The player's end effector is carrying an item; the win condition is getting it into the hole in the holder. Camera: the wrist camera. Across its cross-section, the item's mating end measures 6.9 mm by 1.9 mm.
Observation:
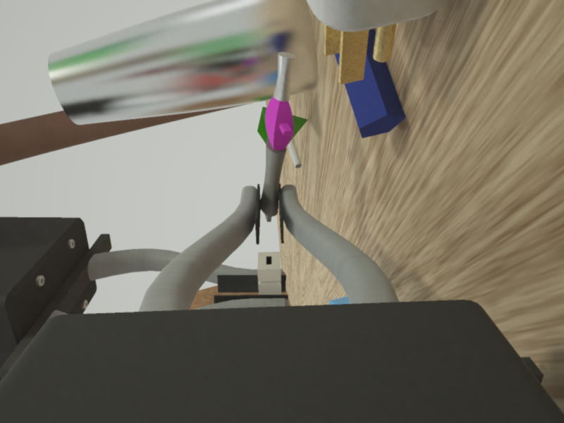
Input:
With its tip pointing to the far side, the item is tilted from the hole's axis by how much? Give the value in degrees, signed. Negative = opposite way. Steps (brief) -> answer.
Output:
If it were straight, the item would be seen about 64° from end-on
It's seen about 55° from end-on
Its tail end leans 64 - 55 = 9° to the near side, so its tip points to the far side
Answer: 9
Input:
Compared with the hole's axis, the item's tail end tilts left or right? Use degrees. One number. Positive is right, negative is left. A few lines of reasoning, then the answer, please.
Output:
Tip at (267, 218)
50 mm back along its center line: (279, 117)
If it were straight, that would be at (263, 111)
The difference has a component of 15.7 px right
At about 2.43 px/mm, that's 15.7 / 2.43 = 6.5 mm
Its tail end leans asin(6.5 / 50) = 7° that way, so its tip points left
Answer: 7
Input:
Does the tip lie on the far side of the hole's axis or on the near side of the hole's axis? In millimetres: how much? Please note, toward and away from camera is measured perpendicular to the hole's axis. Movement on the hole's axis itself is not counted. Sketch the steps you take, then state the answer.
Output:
Tip at (267, 218), hole at (269, 260)
Gap along the axis ≈ 26.7 mm
Pushed straight in, it lands at (269, 265)
Its miss has a component of 5.5 px to the near side
Scale that way ≈ 1.07 px/mm
Offset = 5.5 / 1.07 = 5.1 mm
Answer: 5.1 mm to the near side
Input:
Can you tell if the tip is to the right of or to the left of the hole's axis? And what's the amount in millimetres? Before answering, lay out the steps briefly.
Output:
Tip at (267, 218), hole at (269, 260)
Gap along the axis ≈ 26.7 mm
Pushed straight in, it lands at (269, 265)
Its miss has a component of 0.3 px right
Scale that way ≈ 1.98 px/mm
Offset = 0.3 / 1.98 = 0.2 mm
Answer: 0.2 mm right
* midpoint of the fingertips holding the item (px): (269, 194)
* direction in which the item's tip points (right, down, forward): [-0.12, 0.82, 0.55]
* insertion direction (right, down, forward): [0.02, 0.90, 0.43]
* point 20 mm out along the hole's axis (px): (267, 225)
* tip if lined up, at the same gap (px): (267, 213)
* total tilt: 12°
